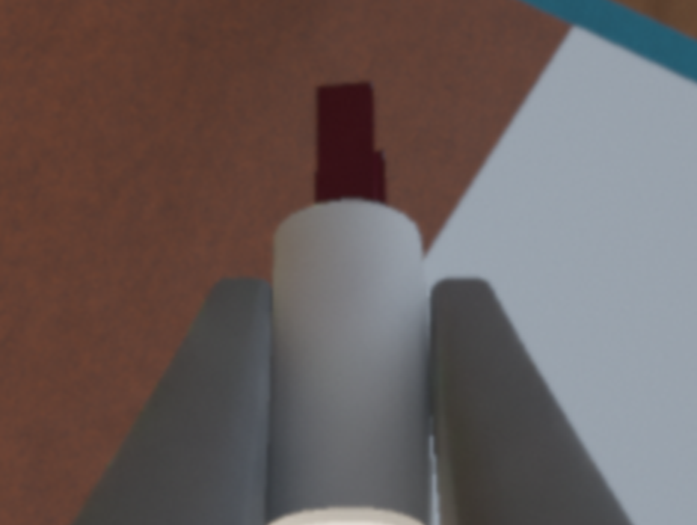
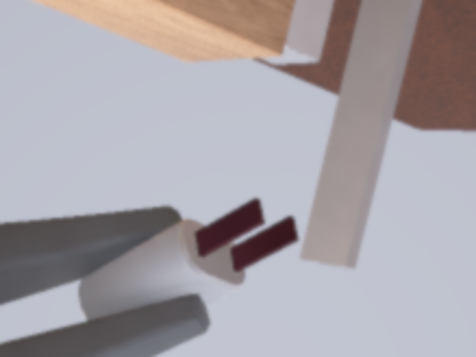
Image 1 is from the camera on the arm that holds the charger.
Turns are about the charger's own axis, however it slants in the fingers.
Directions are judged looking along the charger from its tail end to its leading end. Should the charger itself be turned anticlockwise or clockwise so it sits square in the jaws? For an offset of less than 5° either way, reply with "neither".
Clockwise
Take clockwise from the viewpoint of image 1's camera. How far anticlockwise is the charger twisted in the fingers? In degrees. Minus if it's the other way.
+7
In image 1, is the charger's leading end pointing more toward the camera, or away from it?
Away
